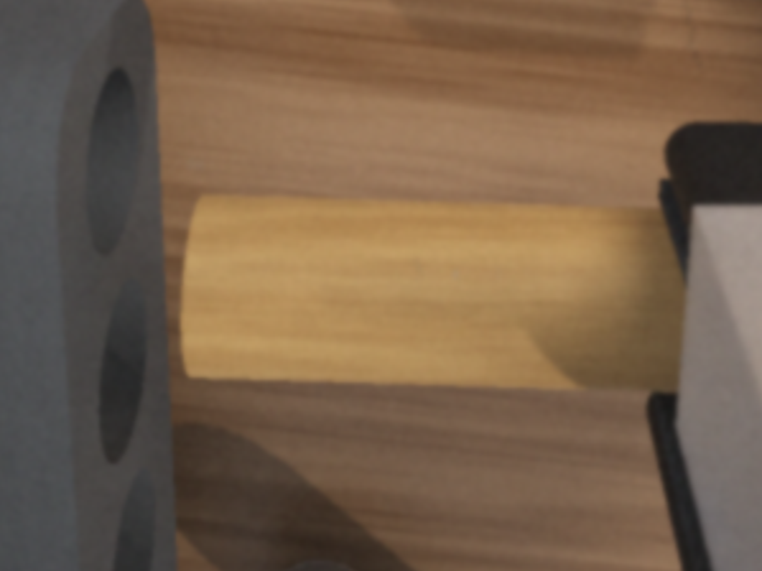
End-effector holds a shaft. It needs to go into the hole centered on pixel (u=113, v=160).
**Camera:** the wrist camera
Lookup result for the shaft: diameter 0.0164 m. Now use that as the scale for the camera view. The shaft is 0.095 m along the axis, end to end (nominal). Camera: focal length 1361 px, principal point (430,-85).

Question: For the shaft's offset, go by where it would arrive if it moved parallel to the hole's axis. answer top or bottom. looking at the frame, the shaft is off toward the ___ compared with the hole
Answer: bottom
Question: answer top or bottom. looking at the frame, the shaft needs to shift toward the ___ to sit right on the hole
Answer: top
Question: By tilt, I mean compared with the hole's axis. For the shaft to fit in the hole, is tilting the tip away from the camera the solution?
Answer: Yes
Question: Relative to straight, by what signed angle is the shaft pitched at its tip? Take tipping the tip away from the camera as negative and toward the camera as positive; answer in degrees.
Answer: +2°
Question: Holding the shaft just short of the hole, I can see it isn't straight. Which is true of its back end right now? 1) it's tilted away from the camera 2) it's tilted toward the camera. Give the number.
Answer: 1
